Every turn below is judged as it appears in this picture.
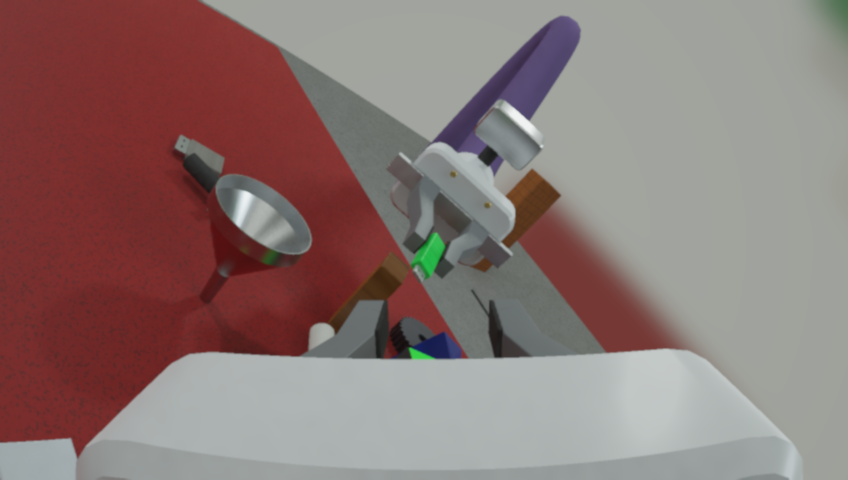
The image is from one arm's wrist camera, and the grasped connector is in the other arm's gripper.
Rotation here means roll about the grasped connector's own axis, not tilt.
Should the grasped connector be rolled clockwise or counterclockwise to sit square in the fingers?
counterclockwise
